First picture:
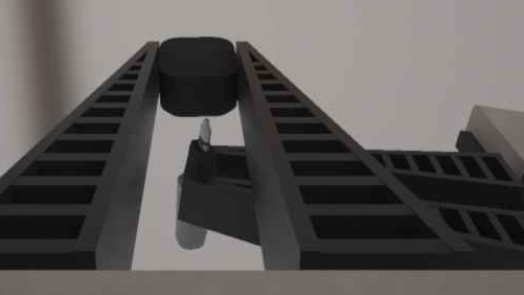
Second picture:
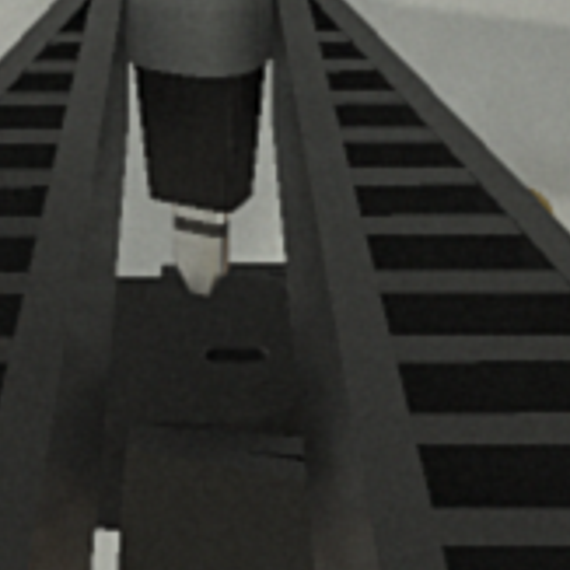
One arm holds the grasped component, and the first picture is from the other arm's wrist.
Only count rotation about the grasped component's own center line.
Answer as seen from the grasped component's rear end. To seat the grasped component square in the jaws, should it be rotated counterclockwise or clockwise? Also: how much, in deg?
Counterclockwise, 26.8°

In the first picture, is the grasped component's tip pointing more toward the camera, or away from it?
Toward

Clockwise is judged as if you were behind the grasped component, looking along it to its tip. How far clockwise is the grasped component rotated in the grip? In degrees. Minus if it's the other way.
26.8

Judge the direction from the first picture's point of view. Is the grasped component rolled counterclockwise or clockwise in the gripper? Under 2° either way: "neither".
Counterclockwise
